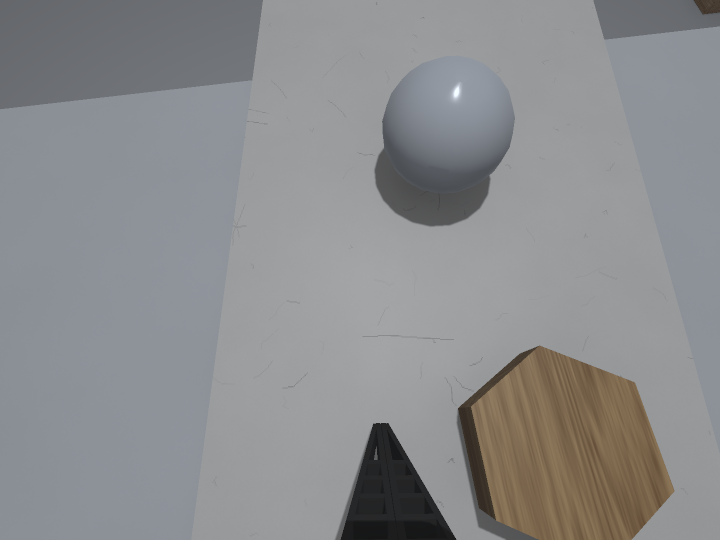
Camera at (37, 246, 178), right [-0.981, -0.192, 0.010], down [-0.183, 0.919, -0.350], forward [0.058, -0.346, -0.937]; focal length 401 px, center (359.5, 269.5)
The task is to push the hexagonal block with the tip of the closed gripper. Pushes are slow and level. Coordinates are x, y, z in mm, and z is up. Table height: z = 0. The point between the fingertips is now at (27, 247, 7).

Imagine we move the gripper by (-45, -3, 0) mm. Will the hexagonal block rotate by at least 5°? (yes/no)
no

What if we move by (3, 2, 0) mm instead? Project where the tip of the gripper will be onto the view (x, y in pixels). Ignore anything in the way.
(373, 433)

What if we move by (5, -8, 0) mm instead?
(372, 405)

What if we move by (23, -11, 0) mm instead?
(329, 390)
